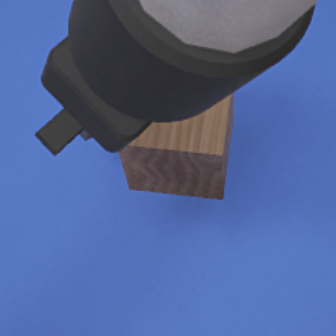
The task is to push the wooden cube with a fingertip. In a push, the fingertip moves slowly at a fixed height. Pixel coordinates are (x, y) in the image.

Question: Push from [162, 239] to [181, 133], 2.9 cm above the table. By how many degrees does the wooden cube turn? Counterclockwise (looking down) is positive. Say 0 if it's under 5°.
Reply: 0
